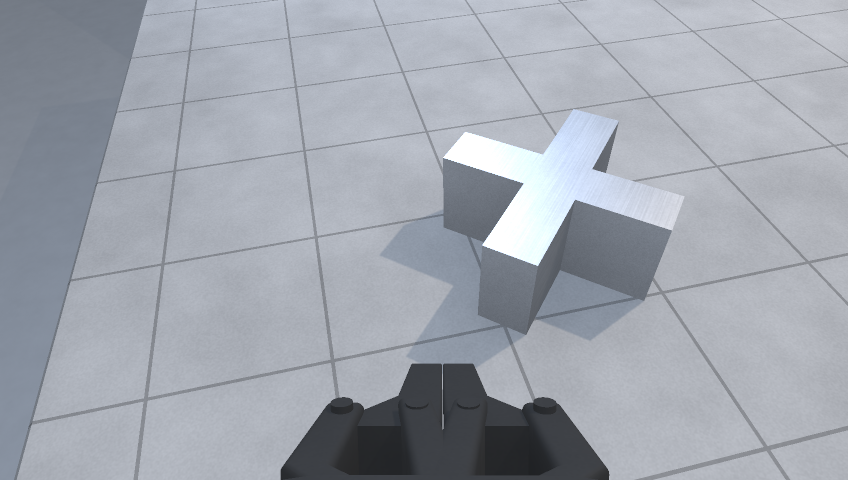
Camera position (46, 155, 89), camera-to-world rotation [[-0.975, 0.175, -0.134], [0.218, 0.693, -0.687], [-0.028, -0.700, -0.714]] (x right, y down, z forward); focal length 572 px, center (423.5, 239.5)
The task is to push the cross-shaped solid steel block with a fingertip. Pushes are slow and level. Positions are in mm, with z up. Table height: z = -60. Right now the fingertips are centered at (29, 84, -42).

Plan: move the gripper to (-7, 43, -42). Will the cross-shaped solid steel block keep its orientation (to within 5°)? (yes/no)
yes
